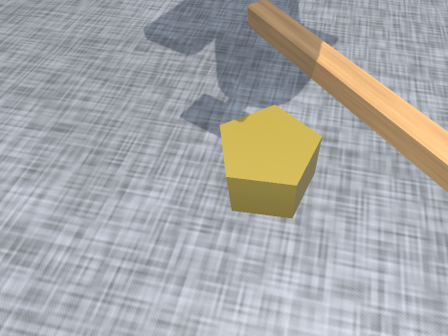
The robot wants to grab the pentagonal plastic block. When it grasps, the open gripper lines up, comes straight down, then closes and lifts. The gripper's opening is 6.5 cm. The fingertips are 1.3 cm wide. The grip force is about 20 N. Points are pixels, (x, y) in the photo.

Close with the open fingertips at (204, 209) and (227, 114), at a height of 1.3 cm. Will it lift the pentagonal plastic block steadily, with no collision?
No
